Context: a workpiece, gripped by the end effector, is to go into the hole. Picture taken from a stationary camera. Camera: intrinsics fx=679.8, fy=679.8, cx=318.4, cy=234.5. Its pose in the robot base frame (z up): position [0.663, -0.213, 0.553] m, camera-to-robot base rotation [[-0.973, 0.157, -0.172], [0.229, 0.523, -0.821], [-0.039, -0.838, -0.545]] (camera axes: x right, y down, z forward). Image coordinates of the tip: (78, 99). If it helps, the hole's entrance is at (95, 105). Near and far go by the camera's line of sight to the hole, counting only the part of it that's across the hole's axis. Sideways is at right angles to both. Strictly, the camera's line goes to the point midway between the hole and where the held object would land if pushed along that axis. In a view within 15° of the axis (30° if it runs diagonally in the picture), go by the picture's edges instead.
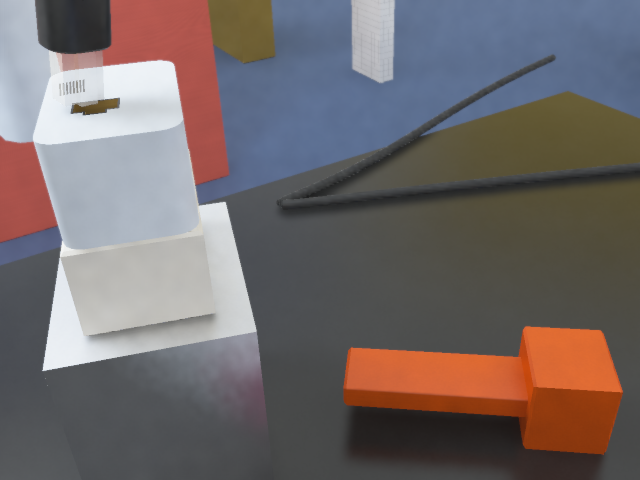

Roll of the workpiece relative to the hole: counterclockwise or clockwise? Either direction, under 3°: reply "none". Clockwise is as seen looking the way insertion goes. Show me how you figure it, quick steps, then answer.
Across its tip, its midline runs from (58, 102) to (97, 95)
Matched to the hole, that would run from (56, 98) to (101, 100)
So it's rolled about 33° counterclockwise
=> counterclockwise

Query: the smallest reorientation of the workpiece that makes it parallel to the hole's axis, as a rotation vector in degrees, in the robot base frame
[0, 10, 0]

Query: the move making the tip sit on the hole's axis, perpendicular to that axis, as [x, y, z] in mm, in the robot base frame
[-4.1, 0.8, 0.0]

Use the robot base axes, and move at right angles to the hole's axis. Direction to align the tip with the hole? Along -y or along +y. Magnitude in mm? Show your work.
Move right ≈ 3.9 mm, along [-0.99, -0.13, 0.00]
Move farther from the camera ≈ -1.4 mm, along [0.13, -0.99, 0.00]
y: 3.9 × -0.13 + -1.4 × -0.99 = 0.9 mm
=> +y, 0.9 mm

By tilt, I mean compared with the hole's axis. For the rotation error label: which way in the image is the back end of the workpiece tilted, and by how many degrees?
Right, 10°

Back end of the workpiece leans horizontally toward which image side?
Right

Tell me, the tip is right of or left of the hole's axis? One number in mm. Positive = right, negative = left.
-3.9

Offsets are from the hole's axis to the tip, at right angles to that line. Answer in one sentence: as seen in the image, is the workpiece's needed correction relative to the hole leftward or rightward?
Its needed correction is rightward.
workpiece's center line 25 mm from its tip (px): (73, 5)
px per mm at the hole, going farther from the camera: 1.3
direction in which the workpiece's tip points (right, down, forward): [-0.12, 0.85, 0.51]
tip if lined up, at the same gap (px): (94, 98)
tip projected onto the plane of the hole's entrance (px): (80, 106)
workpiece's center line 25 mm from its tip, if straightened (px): (56, 6)
